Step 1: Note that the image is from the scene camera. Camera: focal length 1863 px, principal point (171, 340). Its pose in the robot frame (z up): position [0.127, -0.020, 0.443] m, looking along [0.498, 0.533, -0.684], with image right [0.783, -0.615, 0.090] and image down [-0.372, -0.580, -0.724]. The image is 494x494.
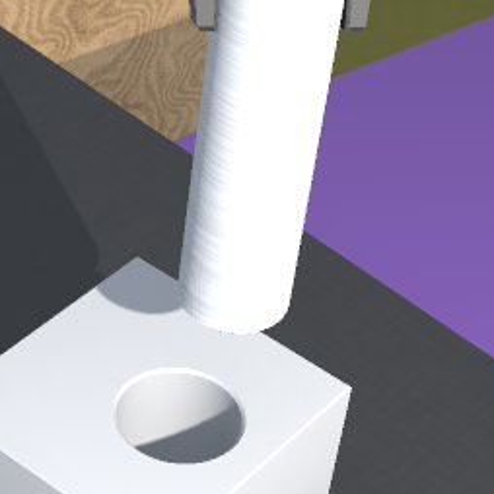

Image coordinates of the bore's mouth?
(179, 414)
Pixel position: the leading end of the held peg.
(232, 299)
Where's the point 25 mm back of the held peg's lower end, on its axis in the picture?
(242, 231)
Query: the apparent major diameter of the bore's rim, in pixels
127
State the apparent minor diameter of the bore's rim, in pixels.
90
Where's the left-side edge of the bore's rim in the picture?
(116, 405)
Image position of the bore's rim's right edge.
(242, 423)
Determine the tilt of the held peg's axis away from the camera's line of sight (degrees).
48
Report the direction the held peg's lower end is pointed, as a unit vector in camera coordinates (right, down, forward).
[-0.09, 0.72, 0.68]
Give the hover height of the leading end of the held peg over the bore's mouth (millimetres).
36.6
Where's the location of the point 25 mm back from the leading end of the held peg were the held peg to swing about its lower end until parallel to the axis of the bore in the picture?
(242, 231)
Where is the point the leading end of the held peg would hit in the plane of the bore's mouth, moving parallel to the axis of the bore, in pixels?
(218, 391)
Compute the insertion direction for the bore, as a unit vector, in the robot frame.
[0.00, 0.00, -1.00]
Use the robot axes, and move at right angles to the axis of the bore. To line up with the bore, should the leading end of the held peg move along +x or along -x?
-x
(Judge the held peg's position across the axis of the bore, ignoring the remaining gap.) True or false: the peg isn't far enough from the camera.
False
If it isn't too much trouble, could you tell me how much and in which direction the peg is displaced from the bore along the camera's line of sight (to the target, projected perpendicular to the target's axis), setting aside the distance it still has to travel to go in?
11.9 mm away from the camera
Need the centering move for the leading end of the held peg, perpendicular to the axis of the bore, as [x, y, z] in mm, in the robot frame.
[-15.8, -1.2, 0.0]
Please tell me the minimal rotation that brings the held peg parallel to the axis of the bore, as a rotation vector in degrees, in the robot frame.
[0, 0, 0]
